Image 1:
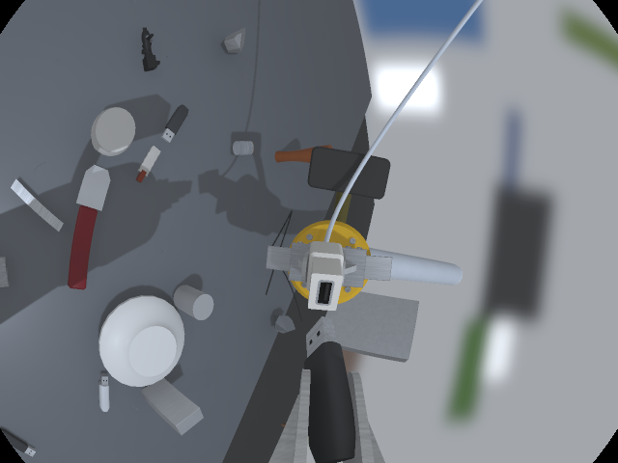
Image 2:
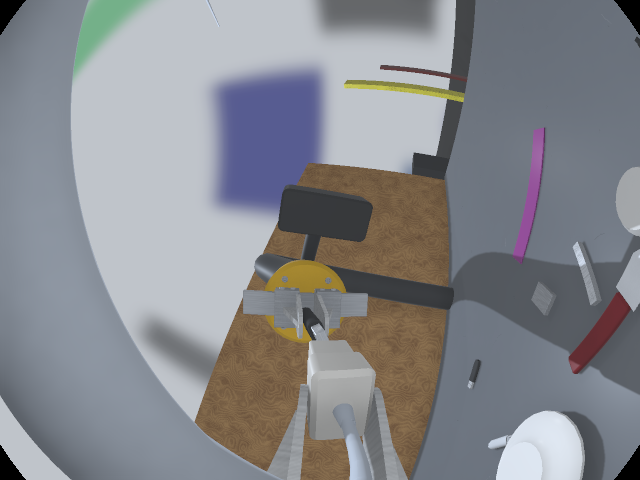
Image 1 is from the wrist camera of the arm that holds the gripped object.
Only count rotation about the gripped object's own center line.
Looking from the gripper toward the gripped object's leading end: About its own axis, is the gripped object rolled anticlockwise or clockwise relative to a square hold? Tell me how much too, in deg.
24° clockwise

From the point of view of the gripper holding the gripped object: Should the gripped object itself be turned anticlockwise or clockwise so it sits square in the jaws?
Anticlockwise

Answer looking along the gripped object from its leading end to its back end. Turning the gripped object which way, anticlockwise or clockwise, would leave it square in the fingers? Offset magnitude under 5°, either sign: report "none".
Clockwise
